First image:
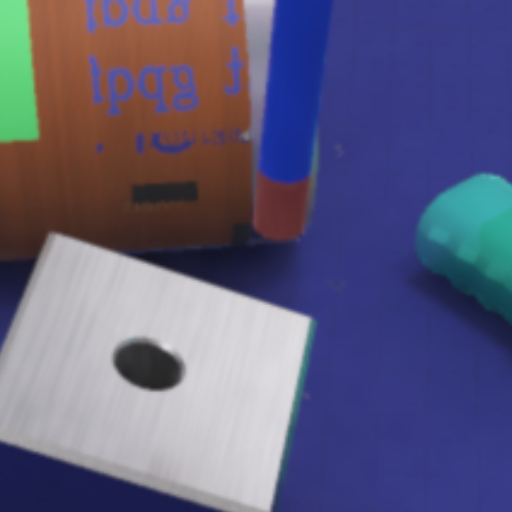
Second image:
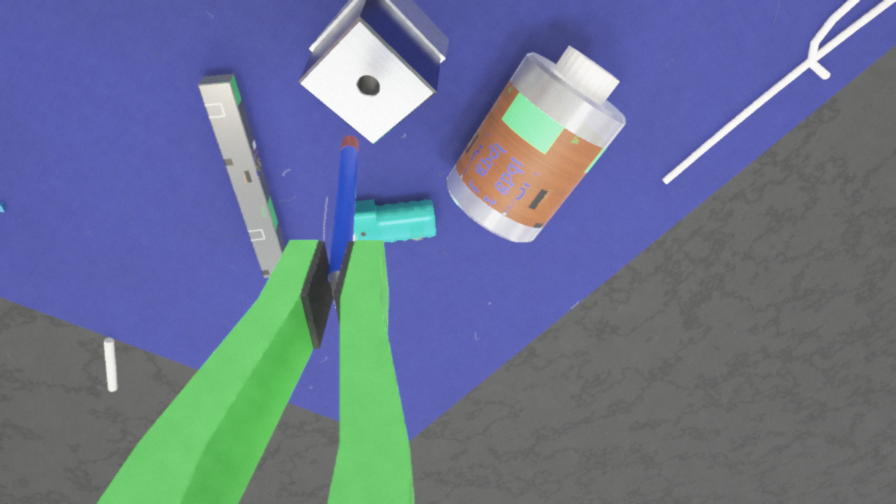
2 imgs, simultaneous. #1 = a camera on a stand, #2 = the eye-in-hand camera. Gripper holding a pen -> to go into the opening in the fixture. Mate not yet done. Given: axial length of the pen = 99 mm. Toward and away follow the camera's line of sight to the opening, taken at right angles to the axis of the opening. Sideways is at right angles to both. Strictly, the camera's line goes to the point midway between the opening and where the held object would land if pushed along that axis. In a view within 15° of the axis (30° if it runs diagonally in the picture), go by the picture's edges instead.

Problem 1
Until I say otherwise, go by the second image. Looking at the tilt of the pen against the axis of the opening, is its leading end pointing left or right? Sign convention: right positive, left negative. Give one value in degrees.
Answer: -6

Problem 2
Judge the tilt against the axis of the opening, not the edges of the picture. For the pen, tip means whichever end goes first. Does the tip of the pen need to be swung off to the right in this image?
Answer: Yes.

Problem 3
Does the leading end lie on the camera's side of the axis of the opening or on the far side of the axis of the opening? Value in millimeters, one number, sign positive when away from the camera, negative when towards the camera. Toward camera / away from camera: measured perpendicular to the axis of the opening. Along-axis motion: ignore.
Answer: +12

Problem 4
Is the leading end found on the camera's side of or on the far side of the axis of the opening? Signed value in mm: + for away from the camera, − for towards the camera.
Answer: +12

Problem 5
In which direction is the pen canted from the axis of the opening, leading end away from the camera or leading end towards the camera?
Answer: Away

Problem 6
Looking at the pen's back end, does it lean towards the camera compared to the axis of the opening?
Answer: Yes
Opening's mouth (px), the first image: (149, 363)
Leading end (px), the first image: (278, 230)
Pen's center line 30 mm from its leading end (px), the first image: (300, 25)
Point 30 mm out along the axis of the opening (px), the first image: (198, 203)
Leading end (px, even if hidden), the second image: (350, 141)
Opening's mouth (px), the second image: (368, 86)
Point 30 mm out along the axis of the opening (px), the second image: (357, 124)
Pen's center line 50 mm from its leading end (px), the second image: (345, 208)
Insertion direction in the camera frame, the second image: [0.05, -0.74, 0.67]
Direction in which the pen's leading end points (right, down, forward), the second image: [-0.11, -0.65, 0.75]
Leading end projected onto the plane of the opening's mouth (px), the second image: (360, 108)
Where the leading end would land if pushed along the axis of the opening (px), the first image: (228, 366)
